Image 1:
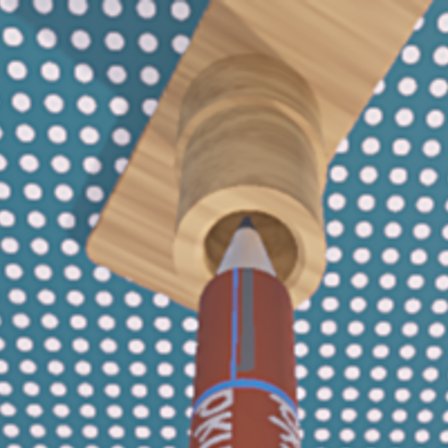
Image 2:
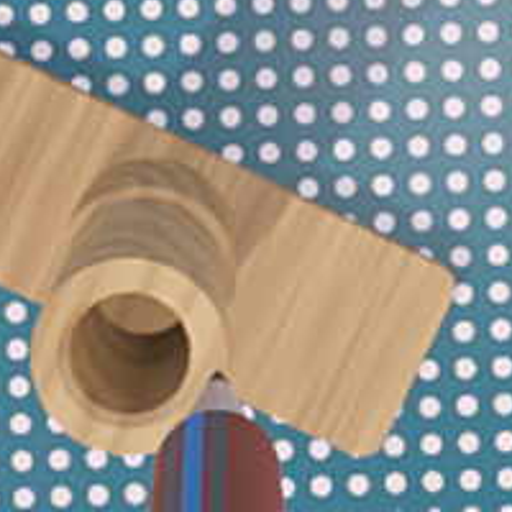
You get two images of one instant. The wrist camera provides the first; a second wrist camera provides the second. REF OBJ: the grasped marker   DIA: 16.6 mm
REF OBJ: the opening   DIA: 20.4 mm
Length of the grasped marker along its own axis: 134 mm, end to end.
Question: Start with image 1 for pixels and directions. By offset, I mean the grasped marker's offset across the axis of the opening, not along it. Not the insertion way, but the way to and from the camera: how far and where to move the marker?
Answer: 14.7 mm farther from the camera

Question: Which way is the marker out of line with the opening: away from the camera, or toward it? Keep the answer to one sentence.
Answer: It is out of line toward the camera.

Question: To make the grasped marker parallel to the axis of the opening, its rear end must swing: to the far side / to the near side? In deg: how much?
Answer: 0°

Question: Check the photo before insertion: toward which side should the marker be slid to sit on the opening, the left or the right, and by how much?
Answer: The right, 0.8 mm

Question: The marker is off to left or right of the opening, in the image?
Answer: Left

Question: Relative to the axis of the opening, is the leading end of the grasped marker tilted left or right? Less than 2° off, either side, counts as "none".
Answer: none

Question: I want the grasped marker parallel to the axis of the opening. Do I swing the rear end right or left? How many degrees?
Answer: 0°
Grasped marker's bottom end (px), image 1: (246, 219)
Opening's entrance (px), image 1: (250, 256)
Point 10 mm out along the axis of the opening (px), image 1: (250, 281)
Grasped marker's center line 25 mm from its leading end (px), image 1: (246, 285)
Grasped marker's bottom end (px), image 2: (218, 375)
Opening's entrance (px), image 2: (129, 356)
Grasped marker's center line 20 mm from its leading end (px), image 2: (217, 430)
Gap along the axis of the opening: 11.6 mm
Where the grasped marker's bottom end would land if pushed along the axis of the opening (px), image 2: (218, 348)
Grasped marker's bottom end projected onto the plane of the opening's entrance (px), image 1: (246, 192)

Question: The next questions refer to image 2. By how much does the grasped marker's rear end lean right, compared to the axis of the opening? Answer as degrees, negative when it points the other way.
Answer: 0
